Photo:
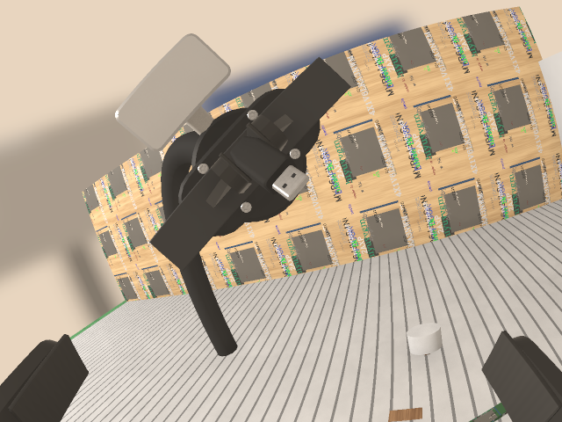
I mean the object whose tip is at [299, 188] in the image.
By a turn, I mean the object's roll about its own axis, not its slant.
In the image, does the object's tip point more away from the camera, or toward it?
toward
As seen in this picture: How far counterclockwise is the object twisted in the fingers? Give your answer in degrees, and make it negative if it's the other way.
-1.5
